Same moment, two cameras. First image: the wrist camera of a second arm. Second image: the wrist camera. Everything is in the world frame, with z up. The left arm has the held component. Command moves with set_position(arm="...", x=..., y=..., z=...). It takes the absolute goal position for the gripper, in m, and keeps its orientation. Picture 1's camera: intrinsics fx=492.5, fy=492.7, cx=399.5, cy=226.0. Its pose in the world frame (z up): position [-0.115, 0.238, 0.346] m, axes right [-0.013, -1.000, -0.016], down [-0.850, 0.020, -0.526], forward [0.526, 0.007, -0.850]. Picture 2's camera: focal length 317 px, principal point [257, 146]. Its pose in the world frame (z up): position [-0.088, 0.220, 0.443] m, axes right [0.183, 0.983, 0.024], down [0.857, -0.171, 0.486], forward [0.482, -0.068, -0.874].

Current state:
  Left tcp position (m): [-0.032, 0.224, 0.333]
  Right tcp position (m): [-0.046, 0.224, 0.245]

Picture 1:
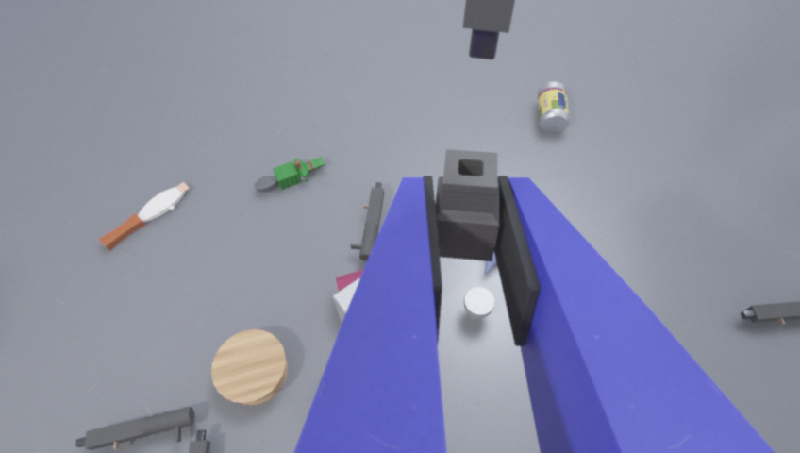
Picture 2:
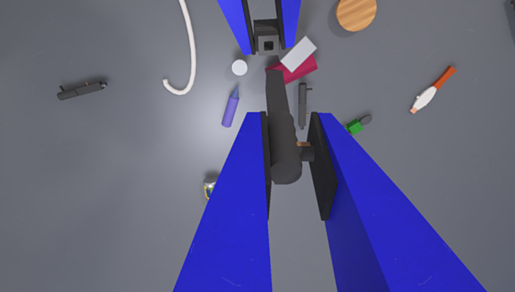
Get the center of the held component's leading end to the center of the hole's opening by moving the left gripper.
set_position(arm="left", x=-0.041, y=0.225, z=0.311)
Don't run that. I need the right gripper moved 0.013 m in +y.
set_position(arm="right", x=-0.046, y=0.237, z=0.245)
